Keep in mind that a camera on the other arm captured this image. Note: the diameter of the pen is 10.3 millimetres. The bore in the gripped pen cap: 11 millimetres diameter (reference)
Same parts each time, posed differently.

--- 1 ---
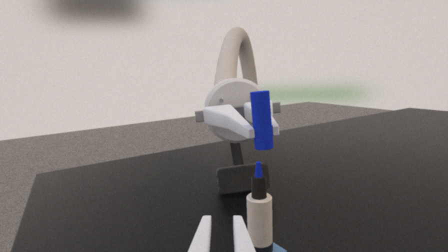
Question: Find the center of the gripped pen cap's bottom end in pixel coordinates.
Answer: (264, 147)

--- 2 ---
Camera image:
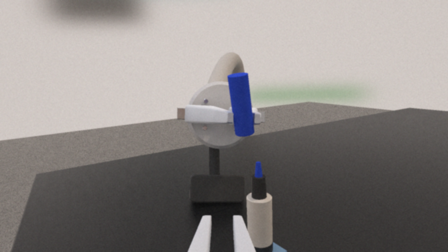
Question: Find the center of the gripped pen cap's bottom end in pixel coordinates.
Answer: (244, 133)
